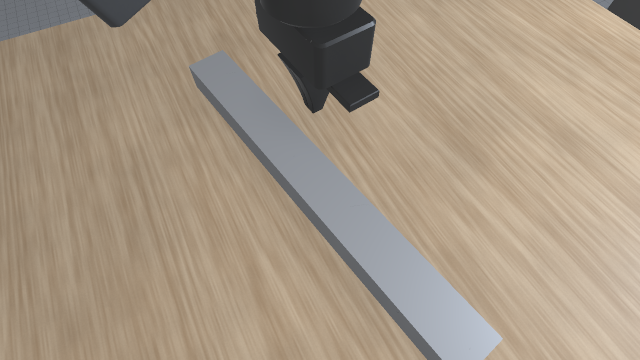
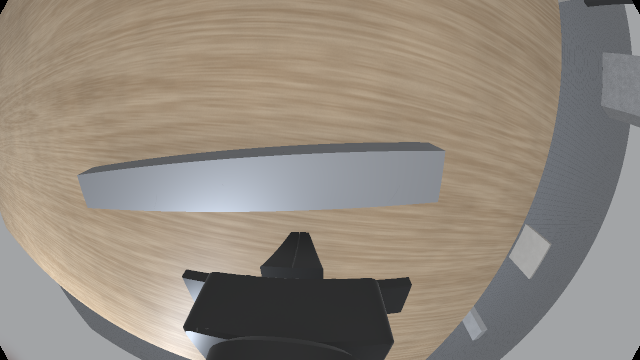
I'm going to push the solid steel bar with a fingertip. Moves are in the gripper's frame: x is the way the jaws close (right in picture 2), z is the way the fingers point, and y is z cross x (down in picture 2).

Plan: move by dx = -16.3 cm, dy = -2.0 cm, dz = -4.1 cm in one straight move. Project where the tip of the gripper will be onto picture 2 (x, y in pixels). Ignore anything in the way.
(74, 221)

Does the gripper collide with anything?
No

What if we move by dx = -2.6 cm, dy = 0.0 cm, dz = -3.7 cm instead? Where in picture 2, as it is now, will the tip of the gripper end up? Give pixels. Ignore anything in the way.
(243, 276)
